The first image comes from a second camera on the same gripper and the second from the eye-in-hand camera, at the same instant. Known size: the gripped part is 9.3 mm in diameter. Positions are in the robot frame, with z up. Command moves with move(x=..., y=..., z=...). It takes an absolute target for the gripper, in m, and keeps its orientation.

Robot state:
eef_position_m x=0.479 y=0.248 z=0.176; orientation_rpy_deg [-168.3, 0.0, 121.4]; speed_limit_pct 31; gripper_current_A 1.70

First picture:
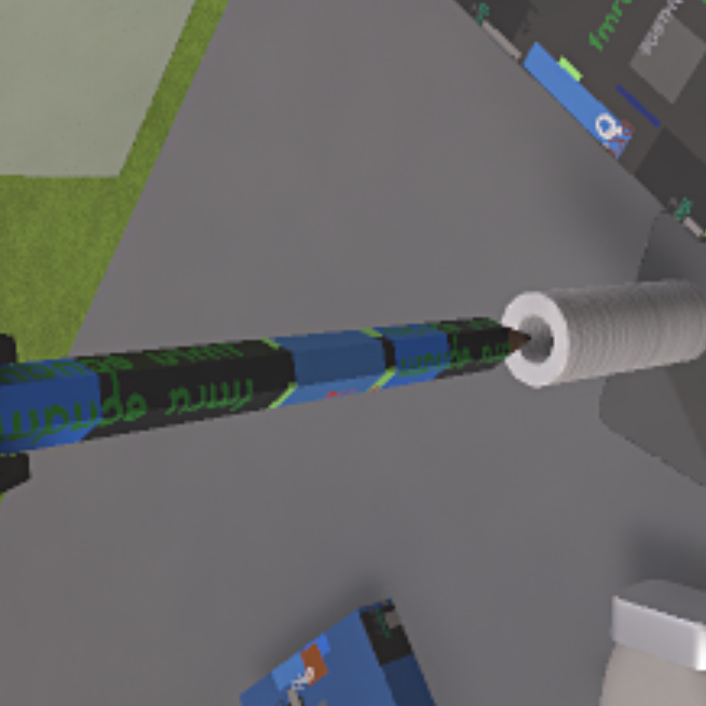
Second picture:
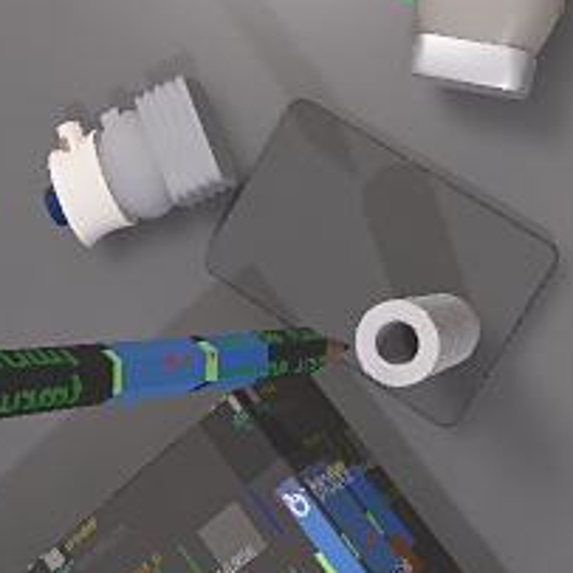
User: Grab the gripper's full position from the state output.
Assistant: x=0.479 y=0.248 z=0.176

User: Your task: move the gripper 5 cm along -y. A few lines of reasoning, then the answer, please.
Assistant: Now at x=0.479 y=0.248 z=0.176
Move by x=0.000 y=-0.050 z=0.000
x: 0.479 + 0.000 = 0.479
y: 0.248 - 0.050 = 0.198
z: 0.176 + 0.000 = 0.176
So: move(x=0.479, y=0.198, z=0.176)
